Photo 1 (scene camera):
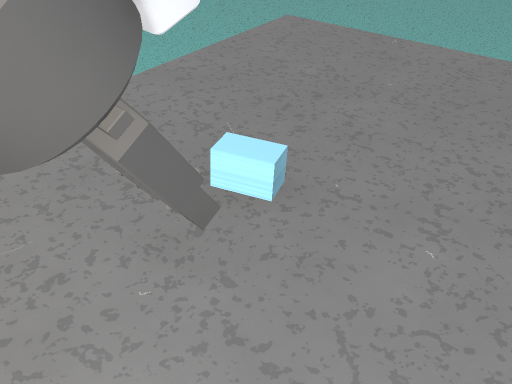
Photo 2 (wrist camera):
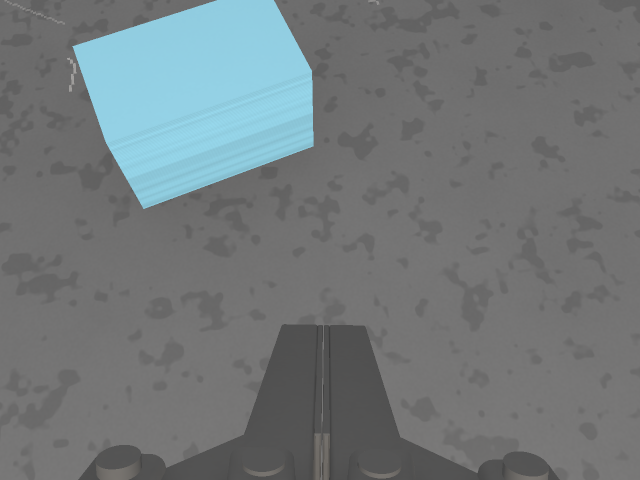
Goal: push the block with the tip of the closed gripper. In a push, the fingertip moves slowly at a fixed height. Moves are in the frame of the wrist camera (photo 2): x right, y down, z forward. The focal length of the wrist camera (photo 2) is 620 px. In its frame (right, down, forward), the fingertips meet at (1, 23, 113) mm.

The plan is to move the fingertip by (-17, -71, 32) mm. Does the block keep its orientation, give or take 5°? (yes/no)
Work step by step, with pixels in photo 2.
The push goes from (322, 367) to (249, 36).
In photo 2, it goes mostly up.
The center of mass is at (202, 100). Projected to the push's height, it's at (197, 81).
The push's line passes right of the center of mass.
Pushing up, right of the center of mass, turns it counterclockwise.
Answer: no

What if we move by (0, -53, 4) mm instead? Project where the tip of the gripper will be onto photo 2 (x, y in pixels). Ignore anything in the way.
(322, 81)
